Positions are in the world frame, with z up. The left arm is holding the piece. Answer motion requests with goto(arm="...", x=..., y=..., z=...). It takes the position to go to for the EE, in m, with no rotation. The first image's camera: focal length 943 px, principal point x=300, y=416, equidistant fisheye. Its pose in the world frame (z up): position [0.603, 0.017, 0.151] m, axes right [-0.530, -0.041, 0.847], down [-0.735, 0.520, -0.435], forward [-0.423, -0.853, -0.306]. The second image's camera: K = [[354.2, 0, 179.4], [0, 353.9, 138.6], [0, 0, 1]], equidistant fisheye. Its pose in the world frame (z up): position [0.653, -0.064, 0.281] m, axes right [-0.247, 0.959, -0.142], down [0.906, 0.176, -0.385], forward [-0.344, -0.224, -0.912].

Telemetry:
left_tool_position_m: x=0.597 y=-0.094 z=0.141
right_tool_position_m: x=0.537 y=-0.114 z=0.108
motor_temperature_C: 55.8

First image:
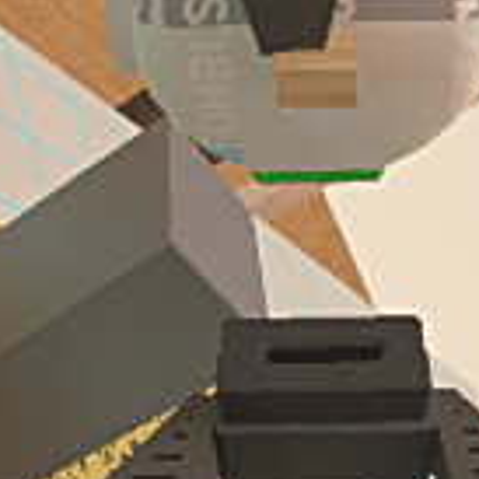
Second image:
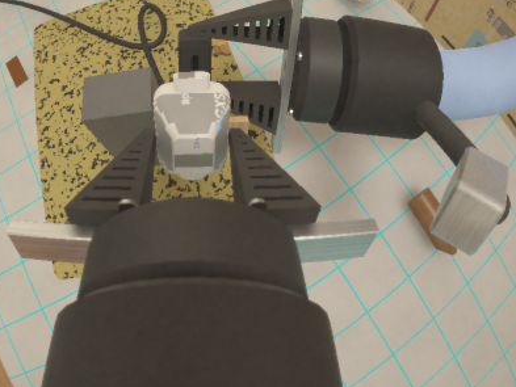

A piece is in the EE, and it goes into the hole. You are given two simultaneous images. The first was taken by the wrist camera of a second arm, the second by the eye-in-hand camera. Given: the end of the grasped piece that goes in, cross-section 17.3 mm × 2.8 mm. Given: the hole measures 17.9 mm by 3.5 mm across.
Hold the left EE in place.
goto(arm="left", x=0.597, y=-0.094, z=0.141)
